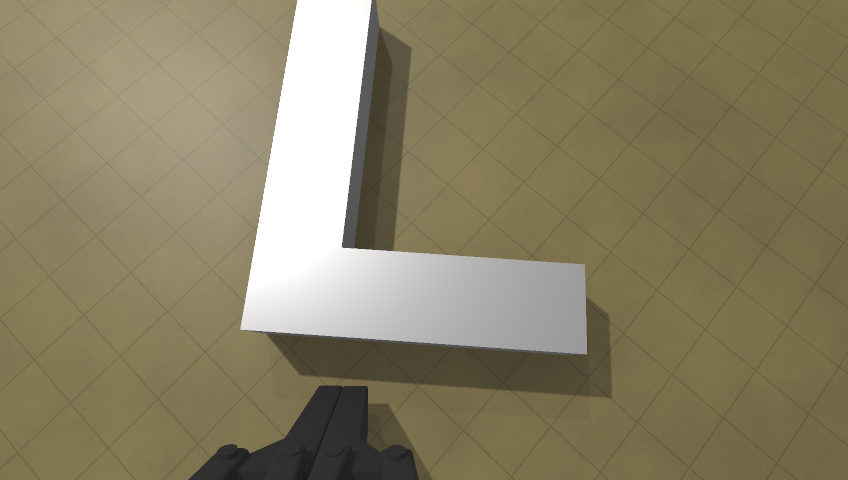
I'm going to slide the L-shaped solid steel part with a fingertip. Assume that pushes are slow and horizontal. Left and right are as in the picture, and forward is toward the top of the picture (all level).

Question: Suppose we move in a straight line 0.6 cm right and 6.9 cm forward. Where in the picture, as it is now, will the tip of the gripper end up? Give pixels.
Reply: (367, 213)

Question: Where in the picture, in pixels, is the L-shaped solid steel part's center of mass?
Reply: (369, 204)

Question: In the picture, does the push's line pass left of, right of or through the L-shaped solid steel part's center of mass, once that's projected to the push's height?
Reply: Through it

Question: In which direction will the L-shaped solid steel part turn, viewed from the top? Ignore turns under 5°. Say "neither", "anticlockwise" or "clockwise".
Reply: neither
